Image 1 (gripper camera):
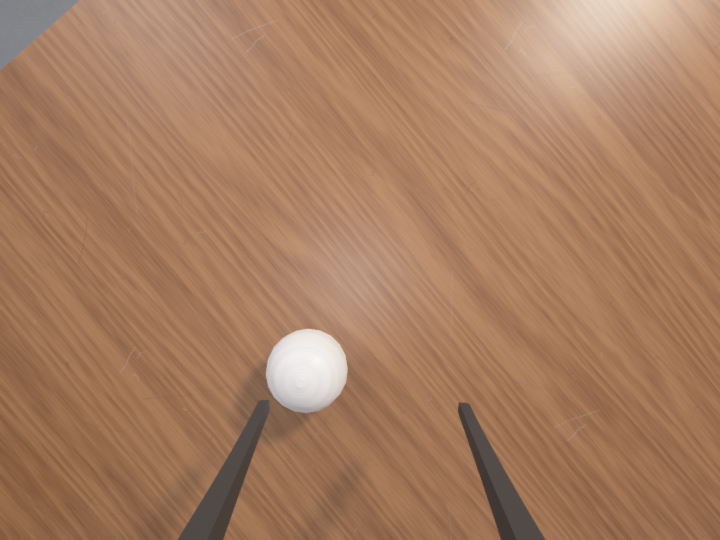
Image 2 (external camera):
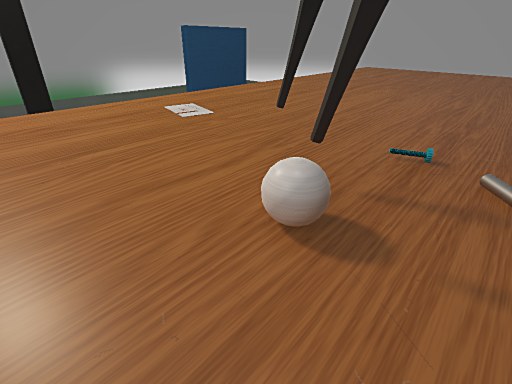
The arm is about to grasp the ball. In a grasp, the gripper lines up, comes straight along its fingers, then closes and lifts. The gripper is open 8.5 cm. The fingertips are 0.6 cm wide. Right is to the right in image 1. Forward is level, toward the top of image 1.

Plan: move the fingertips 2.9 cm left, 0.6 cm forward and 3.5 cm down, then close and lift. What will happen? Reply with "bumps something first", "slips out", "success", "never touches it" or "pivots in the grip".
success

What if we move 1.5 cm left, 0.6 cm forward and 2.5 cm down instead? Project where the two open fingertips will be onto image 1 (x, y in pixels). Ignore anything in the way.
(253, 374) and (417, 376)

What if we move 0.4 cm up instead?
(267, 407) and (460, 410)

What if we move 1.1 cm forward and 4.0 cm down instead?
(287, 357) and (440, 359)

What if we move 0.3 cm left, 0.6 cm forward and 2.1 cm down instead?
(275, 376) and (442, 378)

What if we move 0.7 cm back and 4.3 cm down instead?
(289, 387) and (439, 389)

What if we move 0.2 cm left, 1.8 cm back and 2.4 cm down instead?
(277, 420) and (442, 423)

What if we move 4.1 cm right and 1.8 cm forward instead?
(359, 365) and (550, 368)
